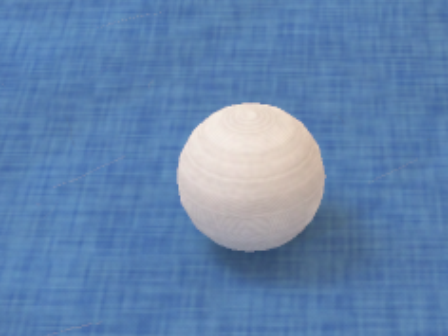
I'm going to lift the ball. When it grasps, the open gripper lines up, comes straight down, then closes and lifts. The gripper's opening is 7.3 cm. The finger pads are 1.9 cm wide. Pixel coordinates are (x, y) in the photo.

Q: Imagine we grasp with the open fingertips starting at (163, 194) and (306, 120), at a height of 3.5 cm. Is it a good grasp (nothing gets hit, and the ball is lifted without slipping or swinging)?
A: Yes.
